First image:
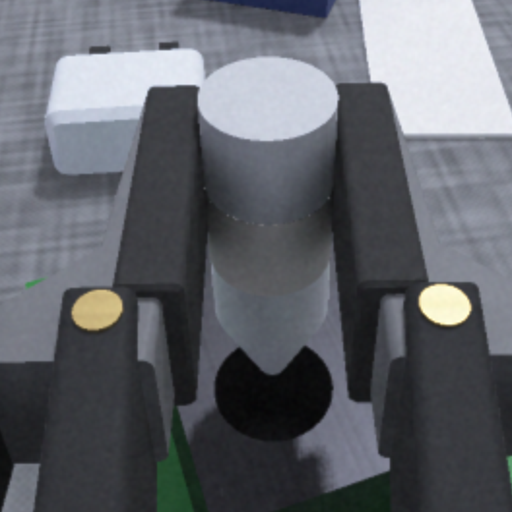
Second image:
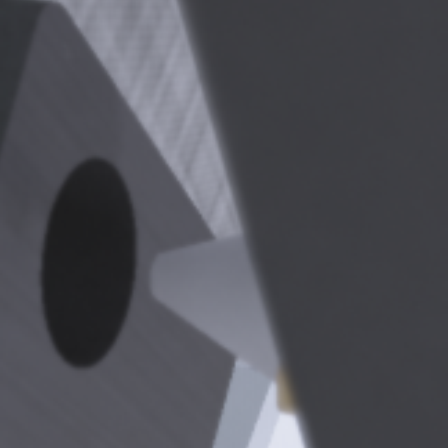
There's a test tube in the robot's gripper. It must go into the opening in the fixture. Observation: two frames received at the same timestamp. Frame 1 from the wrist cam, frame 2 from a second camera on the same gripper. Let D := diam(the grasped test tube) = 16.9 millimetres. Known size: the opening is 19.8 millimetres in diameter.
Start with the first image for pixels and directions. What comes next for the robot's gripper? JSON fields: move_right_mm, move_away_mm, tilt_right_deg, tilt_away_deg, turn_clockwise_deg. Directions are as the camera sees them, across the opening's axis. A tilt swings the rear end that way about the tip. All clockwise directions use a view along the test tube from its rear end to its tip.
{"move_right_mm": 0.1, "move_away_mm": 0.4, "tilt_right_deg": 0, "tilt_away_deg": 0, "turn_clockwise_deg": 0}
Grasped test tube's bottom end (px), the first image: (272, 363)
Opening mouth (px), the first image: (273, 386)
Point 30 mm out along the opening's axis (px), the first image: (271, 264)
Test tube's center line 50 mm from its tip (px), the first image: (268, 118)
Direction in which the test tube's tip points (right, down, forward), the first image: [0.01, 0.79, 0.61]
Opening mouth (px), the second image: (92, 266)
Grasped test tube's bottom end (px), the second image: (159, 276)
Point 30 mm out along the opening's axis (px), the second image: (386, 327)
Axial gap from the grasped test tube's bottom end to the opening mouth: 7.1 mm
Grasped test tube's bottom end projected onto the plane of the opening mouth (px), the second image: (91, 261)
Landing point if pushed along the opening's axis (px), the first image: (272, 388)

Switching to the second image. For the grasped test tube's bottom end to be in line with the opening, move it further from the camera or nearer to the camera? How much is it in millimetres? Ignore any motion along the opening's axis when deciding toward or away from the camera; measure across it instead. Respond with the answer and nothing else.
Further, 0.3 mm
